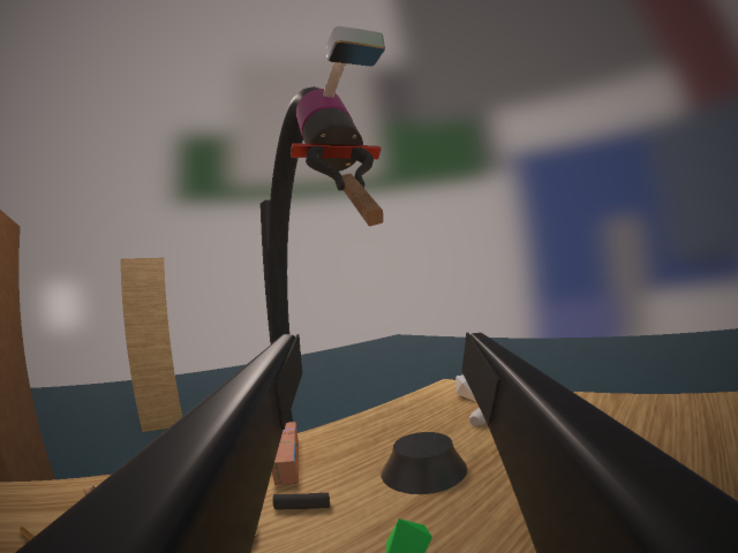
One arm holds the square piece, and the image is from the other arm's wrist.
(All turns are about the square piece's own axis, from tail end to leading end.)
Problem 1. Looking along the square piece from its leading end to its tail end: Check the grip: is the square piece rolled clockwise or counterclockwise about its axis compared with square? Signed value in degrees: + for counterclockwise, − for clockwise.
13

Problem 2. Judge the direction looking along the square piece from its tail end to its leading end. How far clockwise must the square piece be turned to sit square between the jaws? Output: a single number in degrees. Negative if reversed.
-13
